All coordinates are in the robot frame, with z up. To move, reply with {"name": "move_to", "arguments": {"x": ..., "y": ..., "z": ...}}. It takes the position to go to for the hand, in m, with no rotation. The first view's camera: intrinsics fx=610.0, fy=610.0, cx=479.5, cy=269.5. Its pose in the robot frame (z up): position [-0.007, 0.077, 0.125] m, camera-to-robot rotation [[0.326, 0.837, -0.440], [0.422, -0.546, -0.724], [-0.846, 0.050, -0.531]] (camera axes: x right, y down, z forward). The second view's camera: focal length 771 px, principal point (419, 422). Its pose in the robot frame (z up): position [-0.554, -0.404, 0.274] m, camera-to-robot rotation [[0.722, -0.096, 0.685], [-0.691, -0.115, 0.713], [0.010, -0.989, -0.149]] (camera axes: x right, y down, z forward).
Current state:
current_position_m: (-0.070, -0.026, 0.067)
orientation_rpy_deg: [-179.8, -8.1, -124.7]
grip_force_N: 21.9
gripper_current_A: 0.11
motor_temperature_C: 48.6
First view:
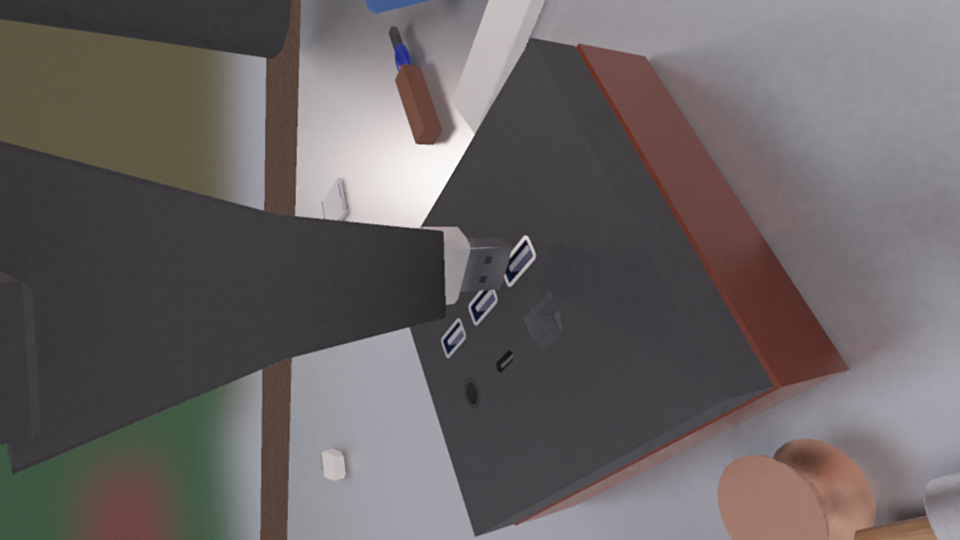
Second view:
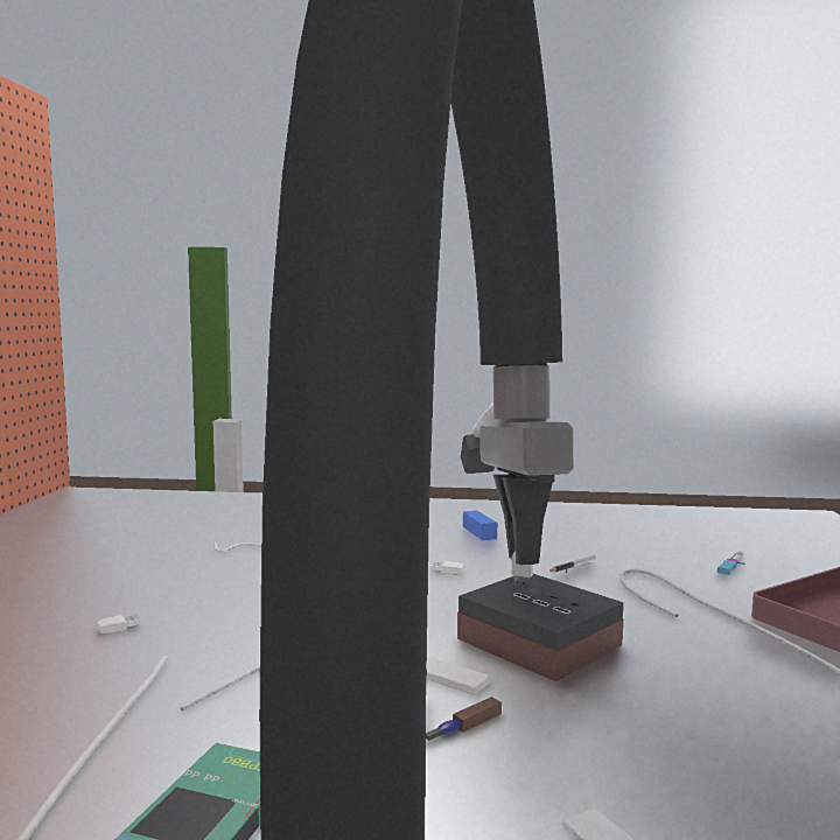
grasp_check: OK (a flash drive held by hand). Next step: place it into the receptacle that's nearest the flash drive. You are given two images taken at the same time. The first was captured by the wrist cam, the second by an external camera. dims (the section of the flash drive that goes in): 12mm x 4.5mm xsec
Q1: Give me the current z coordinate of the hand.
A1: 0.067

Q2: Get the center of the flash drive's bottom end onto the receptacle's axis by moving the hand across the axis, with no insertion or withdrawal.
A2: {"name": "move_to", "arguments": {"x": -0.071, "y": -0.028, "z": 0.067}}
